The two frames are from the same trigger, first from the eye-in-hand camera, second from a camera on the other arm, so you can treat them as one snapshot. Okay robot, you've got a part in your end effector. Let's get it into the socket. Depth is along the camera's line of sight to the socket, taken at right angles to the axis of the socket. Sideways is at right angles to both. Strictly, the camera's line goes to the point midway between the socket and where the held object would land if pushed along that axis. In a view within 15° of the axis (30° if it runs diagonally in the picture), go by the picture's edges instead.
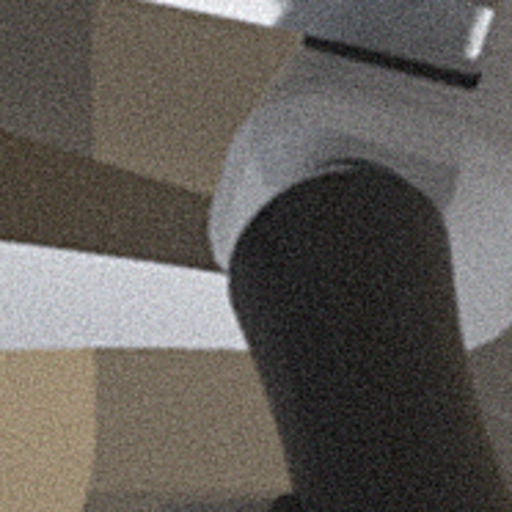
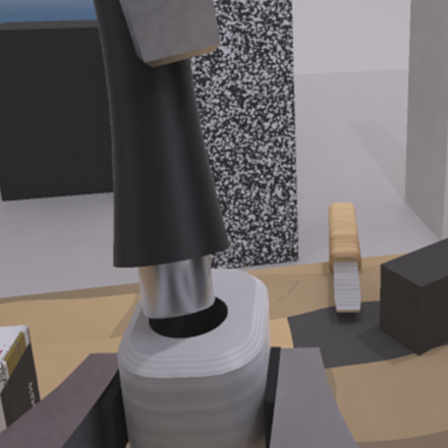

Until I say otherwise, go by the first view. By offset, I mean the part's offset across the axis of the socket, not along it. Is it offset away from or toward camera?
Toward

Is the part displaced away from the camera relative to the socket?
No

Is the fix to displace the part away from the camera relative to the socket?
Yes

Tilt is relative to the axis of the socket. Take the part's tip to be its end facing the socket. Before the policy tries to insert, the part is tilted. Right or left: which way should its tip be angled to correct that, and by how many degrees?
Right, 18.1 degrees

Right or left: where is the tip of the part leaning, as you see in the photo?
left

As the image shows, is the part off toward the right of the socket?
No
